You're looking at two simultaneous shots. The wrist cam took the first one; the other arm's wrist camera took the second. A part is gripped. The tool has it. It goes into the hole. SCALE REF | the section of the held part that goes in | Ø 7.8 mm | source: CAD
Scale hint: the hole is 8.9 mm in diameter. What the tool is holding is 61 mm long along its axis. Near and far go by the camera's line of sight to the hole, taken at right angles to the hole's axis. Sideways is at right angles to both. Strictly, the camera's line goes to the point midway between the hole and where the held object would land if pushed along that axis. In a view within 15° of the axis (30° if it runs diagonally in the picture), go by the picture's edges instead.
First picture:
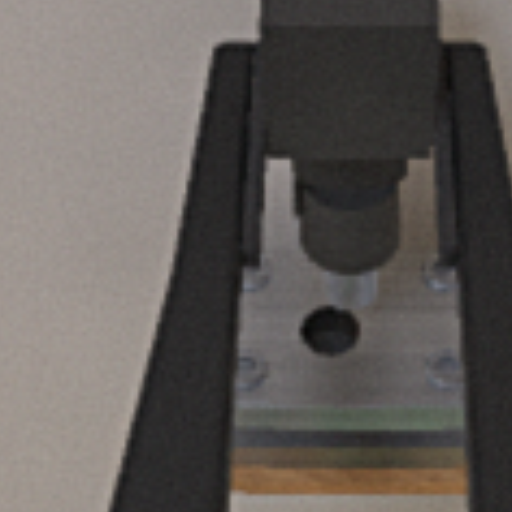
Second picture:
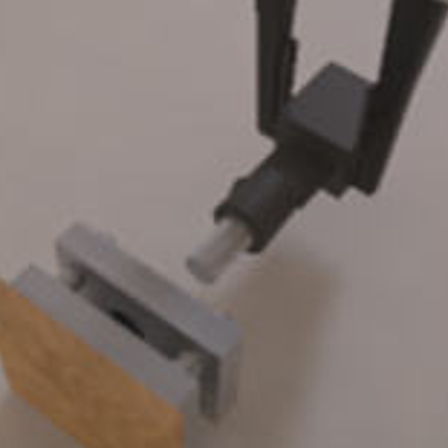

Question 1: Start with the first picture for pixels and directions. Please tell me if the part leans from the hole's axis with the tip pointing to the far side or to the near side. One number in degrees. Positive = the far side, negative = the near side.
0
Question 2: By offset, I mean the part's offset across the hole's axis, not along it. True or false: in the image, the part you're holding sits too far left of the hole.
False
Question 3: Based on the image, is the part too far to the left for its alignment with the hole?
No
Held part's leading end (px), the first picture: (349, 288)
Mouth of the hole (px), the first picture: (330, 330)
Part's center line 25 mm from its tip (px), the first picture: (349, 178)
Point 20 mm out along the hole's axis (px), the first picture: (328, 253)
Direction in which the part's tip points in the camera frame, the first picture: [0.02, 0.71, 0.70]
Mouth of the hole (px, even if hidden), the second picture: (151, 302)
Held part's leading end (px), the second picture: (199, 271)
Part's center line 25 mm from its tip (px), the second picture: (271, 195)
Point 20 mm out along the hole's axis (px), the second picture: (213, 237)
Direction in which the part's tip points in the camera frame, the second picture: [-0.62, 0.64, -0.46]
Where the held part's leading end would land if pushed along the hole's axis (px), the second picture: (162, 309)
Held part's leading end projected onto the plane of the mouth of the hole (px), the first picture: (349, 331)
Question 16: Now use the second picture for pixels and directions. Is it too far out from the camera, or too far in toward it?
Too far in toward the camera, 1.2 mm.
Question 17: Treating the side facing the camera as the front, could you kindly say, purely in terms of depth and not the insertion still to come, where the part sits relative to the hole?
In front of it
